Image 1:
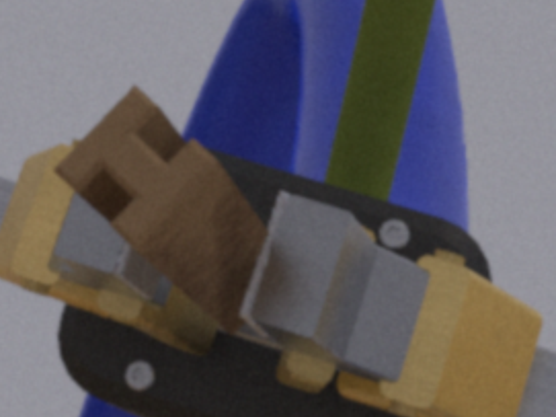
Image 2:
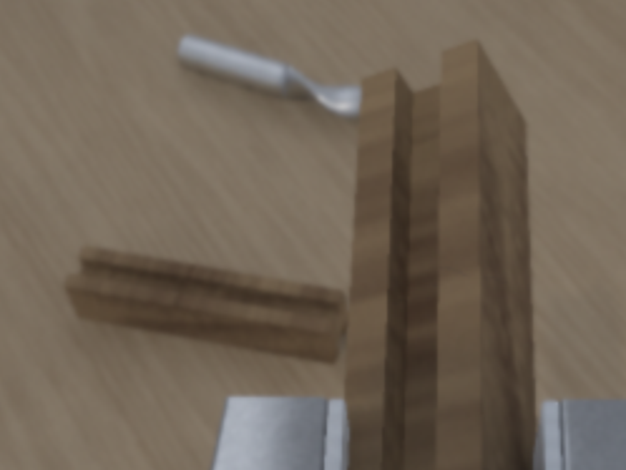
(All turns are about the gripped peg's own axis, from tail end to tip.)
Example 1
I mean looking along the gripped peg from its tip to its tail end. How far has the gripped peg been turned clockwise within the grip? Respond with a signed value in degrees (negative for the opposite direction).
25.3
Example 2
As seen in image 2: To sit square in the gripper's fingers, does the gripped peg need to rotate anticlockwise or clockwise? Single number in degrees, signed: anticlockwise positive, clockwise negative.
-25.3
